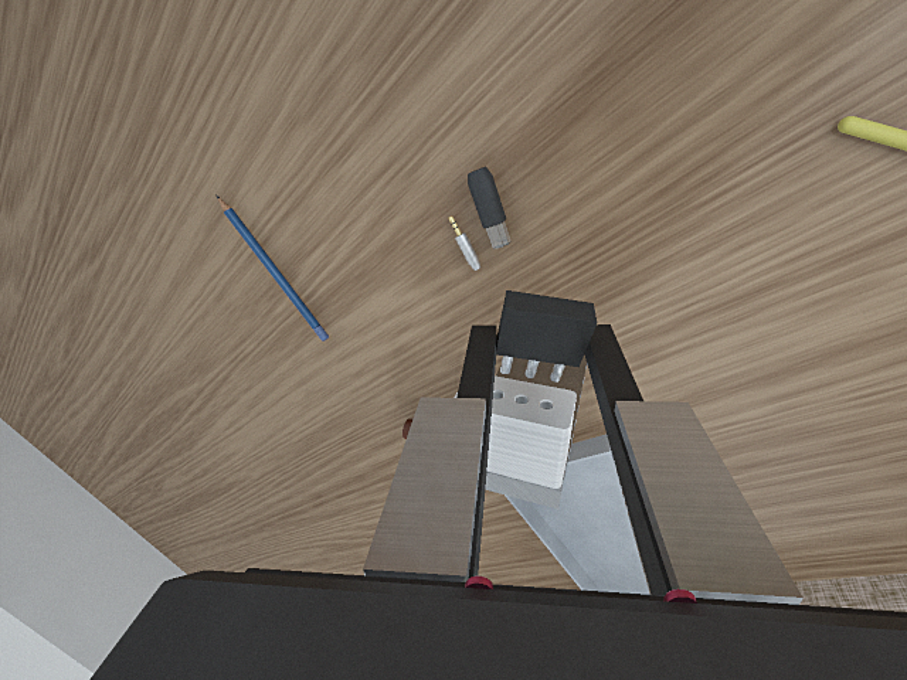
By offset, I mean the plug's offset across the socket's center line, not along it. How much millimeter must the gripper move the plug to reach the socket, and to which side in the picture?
3.1 mm to the left

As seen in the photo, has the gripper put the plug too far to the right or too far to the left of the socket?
It has put it too far to the right.

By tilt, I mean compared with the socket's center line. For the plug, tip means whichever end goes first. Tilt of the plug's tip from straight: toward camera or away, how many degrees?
Away, 10°

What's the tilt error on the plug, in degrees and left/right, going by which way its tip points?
9° left

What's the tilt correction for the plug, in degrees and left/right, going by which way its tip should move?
9° right

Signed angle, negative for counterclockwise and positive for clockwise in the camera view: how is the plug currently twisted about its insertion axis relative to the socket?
-14°

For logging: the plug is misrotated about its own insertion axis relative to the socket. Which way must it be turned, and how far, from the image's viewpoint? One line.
clockwise 14 degrees

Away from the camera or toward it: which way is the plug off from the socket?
away
